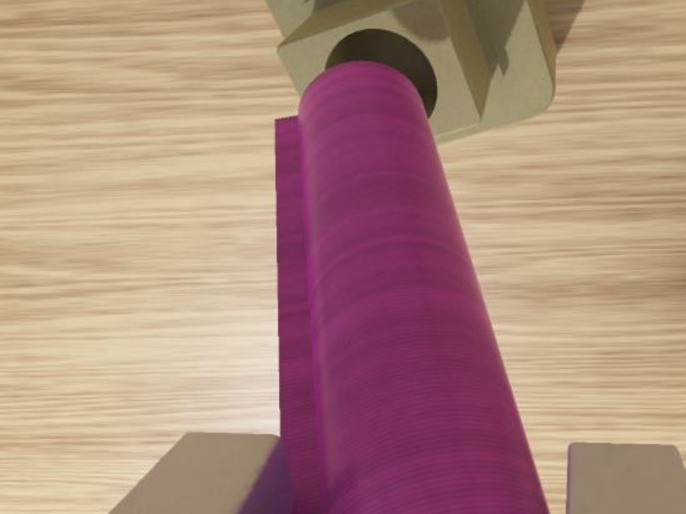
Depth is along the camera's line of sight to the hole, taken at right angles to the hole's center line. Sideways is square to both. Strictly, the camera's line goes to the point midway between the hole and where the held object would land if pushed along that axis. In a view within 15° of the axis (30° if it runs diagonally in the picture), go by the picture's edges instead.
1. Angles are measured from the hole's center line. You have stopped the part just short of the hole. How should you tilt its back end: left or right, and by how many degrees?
Left, 19.7°

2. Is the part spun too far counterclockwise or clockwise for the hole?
Clockwise

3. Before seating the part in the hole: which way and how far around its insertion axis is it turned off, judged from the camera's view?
clockwise 14.8°

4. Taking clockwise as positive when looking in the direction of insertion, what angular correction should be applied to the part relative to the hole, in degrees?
-14.8°
